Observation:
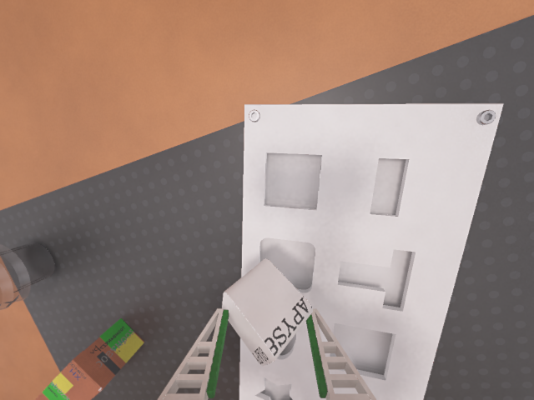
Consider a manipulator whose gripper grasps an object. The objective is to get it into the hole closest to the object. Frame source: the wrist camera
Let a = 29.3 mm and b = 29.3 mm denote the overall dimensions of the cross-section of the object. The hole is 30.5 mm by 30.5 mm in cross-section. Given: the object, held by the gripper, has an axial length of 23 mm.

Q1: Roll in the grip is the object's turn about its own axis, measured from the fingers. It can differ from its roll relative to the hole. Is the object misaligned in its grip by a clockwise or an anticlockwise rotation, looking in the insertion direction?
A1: Clockwise
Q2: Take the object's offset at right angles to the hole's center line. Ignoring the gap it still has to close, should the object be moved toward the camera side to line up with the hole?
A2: Yes
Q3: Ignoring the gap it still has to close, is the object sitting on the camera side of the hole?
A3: No
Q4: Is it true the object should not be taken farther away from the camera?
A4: Yes
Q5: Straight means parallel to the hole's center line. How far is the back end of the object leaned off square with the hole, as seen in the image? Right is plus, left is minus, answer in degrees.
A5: -31°
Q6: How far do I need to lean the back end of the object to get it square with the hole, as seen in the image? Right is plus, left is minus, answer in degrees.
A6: 31°
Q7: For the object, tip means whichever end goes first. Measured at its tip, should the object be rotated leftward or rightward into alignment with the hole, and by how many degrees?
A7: Leftward, 31°
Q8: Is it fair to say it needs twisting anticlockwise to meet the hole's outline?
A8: Yes
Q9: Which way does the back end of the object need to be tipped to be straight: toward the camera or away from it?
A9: The back end needs to be tipped toward the camera.
